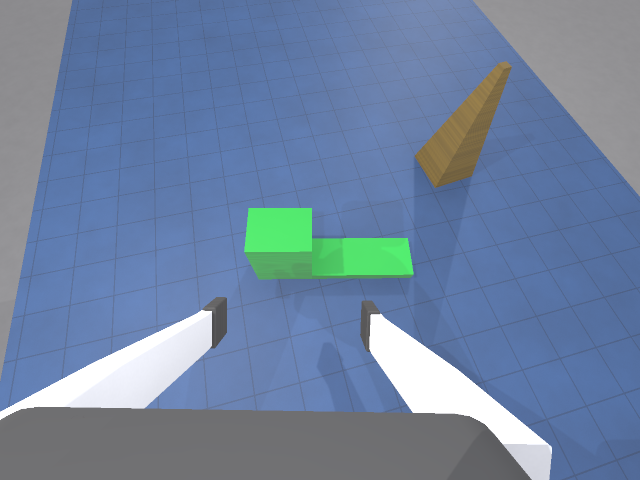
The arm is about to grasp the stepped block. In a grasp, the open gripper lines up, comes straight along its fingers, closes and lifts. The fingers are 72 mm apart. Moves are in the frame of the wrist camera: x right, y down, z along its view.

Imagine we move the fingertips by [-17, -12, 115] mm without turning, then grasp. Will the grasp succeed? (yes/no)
yes
